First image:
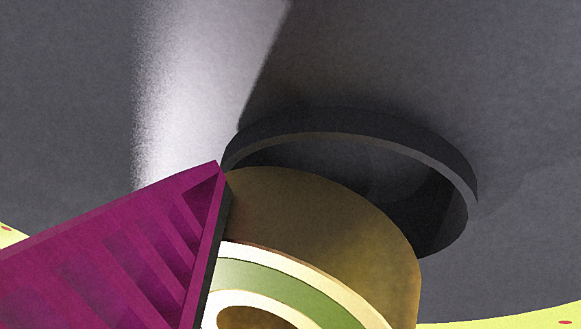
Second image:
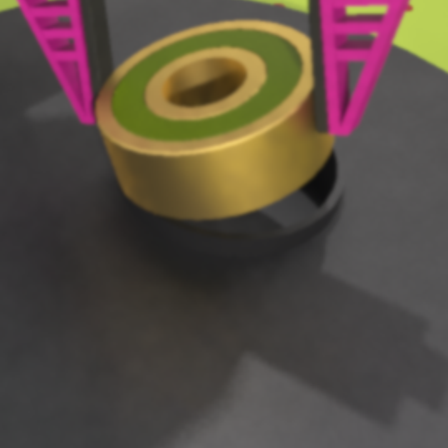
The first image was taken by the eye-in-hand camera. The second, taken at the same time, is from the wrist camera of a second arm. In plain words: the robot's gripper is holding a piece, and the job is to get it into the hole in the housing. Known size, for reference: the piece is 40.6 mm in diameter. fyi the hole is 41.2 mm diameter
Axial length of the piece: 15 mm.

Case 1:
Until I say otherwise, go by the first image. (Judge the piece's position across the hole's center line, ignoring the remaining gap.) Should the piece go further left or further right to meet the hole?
right
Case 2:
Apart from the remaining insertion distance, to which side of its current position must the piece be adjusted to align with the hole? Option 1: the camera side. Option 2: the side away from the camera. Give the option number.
1
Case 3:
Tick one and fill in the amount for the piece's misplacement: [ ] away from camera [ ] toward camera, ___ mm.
Away from camera, 3 mm
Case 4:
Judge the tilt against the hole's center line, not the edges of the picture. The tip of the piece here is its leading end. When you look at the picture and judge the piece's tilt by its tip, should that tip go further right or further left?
The tip should go further left.
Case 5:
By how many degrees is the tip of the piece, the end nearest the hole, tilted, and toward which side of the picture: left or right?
10° to the right
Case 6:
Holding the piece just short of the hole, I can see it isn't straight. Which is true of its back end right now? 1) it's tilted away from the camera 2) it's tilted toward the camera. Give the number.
2
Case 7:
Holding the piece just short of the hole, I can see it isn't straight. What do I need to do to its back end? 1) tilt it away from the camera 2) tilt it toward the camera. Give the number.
1
